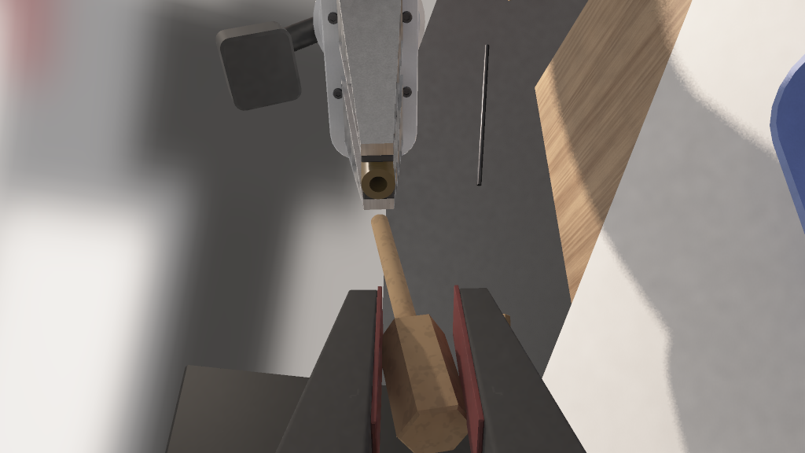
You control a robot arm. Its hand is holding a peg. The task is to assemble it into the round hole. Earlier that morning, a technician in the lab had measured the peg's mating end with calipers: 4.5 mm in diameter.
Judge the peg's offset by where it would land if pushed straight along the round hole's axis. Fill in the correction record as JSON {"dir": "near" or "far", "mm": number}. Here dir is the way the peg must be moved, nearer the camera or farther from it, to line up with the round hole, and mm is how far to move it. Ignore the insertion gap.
{"dir": "near", "mm": 4}
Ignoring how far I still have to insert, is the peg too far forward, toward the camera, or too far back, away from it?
It's too far back.
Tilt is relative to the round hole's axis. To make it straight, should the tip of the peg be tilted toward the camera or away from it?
The tip should be tilted 2° away from the camera.
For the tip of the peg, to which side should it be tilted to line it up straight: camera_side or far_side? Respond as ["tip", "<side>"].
["tip", "far_side"]
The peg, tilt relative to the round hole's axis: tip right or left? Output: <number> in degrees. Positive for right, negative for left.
-7
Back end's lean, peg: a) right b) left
a
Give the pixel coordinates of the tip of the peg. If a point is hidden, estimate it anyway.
[379, 220]
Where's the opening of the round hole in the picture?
[378, 184]
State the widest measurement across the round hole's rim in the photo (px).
18
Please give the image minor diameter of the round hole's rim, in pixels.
16
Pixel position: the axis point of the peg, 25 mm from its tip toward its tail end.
[395, 280]
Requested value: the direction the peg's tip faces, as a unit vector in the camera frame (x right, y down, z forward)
[-0.19, -0.56, 0.81]
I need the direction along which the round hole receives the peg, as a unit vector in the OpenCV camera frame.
[-0.07, -0.54, 0.84]
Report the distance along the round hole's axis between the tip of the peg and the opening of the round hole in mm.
12 mm
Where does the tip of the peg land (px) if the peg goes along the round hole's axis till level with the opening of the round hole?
[377, 197]
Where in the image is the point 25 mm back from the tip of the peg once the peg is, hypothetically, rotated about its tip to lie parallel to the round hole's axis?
[382, 278]
